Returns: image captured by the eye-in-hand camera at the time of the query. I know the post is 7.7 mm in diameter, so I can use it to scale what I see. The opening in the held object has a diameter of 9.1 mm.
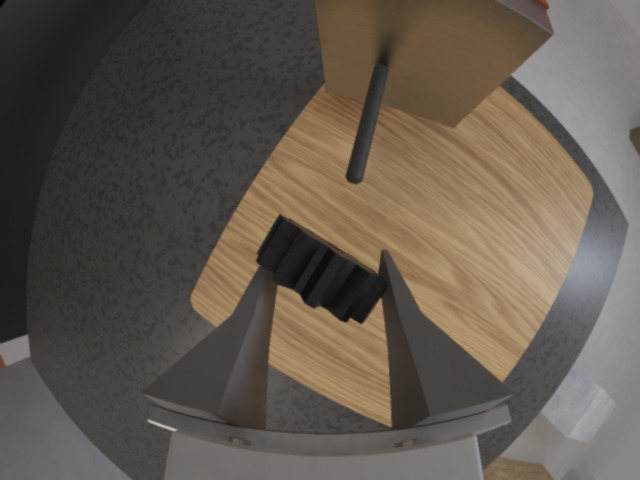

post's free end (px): (352, 182)
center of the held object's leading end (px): (335, 247)
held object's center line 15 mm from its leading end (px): (315, 278)
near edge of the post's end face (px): (353, 181)
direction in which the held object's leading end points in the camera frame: [0.53, -0.85, -0.05]
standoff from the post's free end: 29 mm
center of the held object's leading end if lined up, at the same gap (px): (336, 247)
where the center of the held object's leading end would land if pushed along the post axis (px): (353, 179)
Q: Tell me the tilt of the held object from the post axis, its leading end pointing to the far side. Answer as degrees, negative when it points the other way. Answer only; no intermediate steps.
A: 1
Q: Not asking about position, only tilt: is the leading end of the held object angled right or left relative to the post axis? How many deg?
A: right, 17°
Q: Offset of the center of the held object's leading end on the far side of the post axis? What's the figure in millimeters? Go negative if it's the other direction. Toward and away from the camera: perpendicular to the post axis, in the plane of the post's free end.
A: -7
